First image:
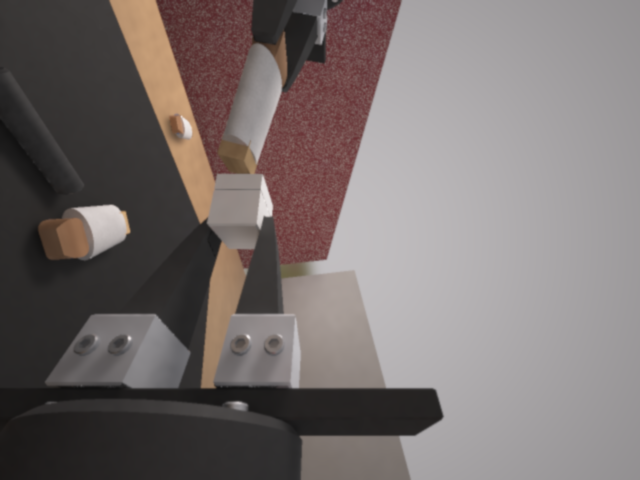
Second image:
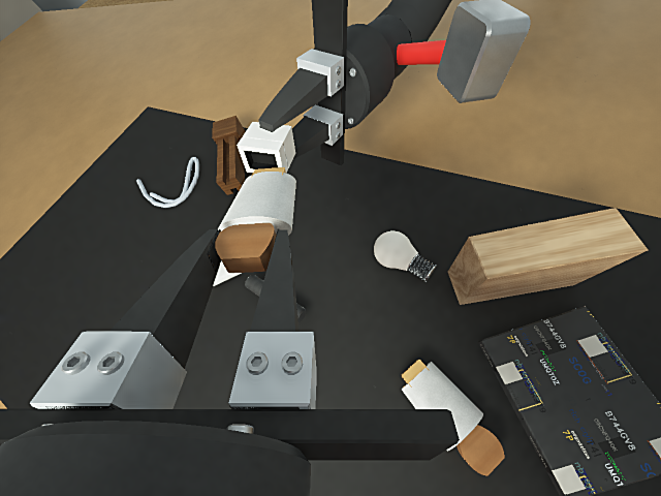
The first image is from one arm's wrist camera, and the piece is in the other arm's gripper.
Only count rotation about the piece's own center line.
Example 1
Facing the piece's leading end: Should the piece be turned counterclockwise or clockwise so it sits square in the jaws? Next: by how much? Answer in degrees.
Counterclockwise, 5°
